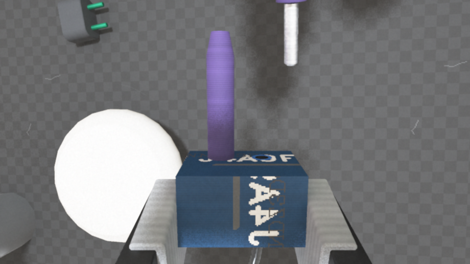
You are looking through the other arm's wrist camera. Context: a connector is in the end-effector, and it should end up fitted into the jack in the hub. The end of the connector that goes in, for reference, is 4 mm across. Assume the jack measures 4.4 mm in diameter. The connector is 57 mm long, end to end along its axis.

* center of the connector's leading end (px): (290,64)
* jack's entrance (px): (261,157)
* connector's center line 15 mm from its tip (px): (291,12)
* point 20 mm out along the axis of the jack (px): (262,95)
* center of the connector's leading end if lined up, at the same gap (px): (263,64)
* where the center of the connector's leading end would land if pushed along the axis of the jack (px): (287,158)

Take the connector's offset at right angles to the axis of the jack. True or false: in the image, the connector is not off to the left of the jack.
True

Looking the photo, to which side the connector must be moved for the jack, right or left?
Left

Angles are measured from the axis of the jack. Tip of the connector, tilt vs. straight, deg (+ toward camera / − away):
-16.0°

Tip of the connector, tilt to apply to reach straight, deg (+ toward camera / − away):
16.0°
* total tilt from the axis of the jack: 16.1°
